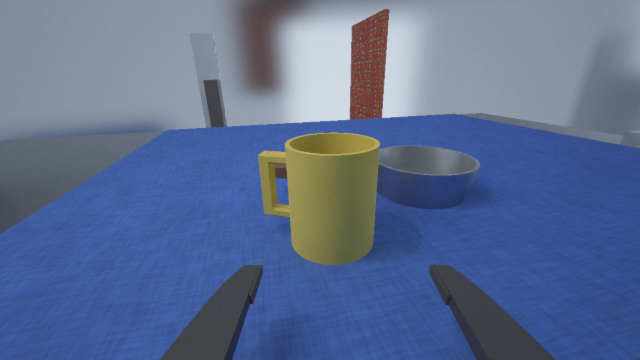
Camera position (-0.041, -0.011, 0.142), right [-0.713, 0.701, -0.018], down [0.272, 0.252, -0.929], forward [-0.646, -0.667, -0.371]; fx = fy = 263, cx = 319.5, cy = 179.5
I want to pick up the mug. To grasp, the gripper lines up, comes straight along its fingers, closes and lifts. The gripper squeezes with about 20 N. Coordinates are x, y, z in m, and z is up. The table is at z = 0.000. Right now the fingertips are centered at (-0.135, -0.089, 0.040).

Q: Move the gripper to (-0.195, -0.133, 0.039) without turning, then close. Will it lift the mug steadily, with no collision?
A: No

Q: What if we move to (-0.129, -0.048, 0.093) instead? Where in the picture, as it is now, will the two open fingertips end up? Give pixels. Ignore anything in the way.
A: (295, 213) and (549, 212)

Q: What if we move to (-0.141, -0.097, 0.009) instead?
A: (267, 295) and (414, 295)

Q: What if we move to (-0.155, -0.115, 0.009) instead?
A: (270, 271) and (400, 271)

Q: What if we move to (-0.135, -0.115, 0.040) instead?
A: (240, 249) and (389, 248)
